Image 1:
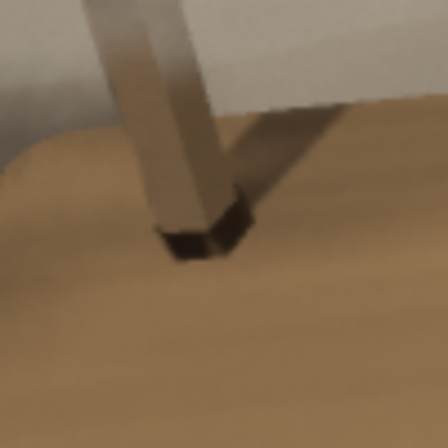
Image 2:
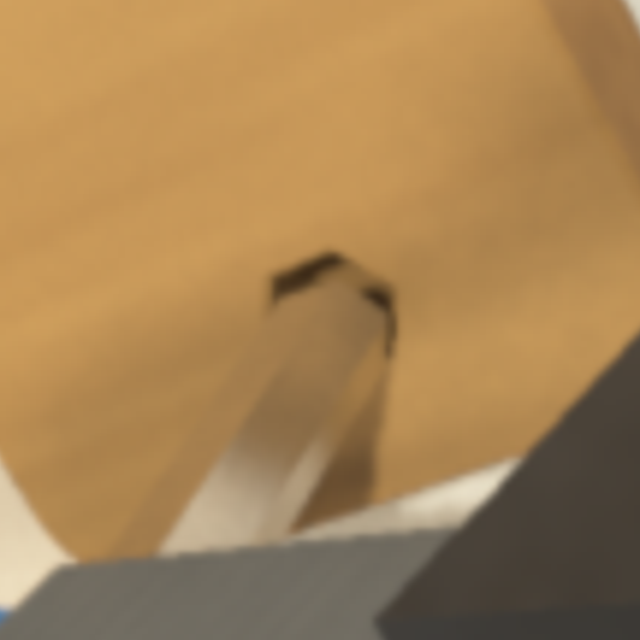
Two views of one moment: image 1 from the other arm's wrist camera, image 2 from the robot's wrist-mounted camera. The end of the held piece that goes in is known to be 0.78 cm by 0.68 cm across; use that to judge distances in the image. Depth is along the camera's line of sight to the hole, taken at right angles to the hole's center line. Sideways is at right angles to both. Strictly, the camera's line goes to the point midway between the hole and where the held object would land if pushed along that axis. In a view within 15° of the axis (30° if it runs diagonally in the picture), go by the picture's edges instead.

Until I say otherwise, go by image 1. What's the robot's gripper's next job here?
Twist the held piece 4° counterclockwise, as seen from its tail end. Shift the held piece 0.6 mm right and 0.6 mm closer to the camera. Then guide it straight in.
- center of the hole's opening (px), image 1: [206, 222]
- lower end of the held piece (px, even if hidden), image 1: [193, 204]
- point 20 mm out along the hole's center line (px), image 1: [158, 61]
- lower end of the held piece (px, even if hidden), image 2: [333, 331]
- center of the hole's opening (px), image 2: [329, 316]
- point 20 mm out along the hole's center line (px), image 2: [225, 466]
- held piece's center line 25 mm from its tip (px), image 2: [207, 530]
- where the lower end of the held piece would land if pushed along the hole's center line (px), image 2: [343, 316]
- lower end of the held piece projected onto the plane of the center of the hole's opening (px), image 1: [198, 220]
